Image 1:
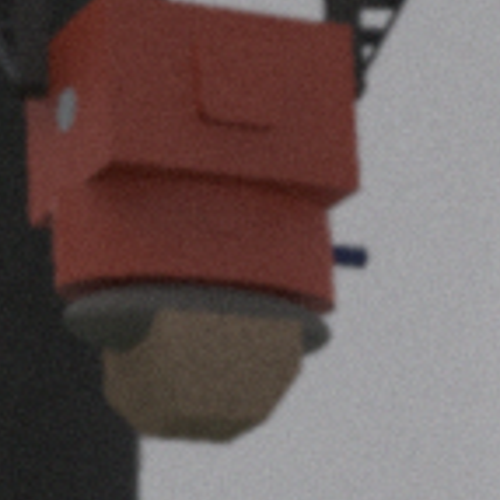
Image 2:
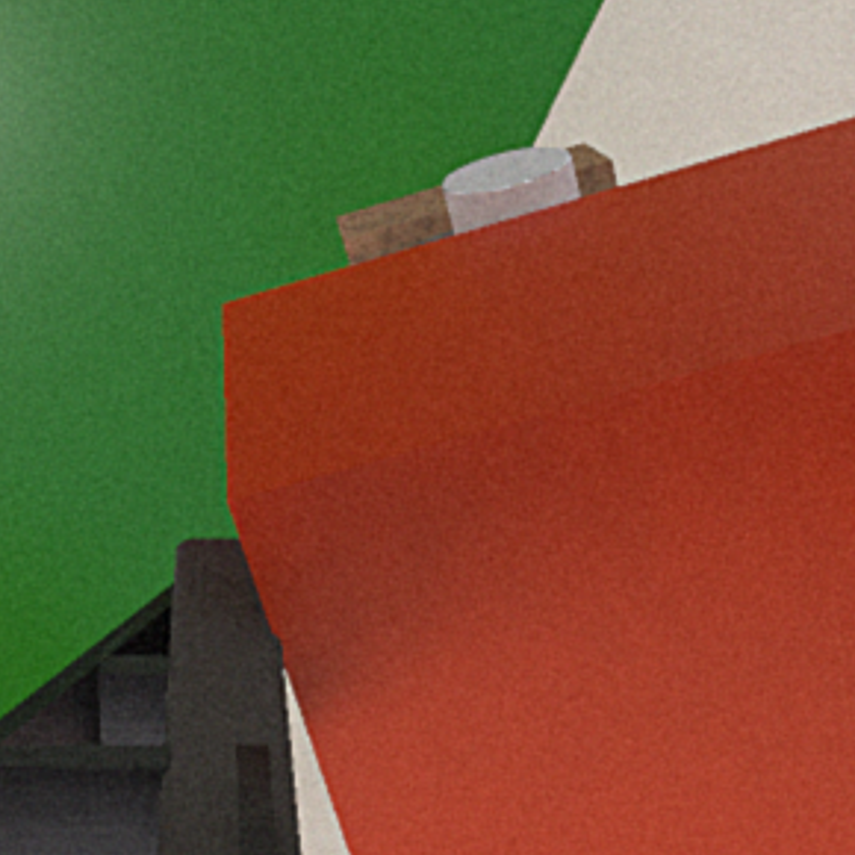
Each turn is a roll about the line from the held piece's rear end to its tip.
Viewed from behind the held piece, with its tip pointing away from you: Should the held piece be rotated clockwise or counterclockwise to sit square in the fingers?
clockwise
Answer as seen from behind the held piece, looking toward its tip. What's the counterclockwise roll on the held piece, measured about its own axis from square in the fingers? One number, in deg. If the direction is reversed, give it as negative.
17
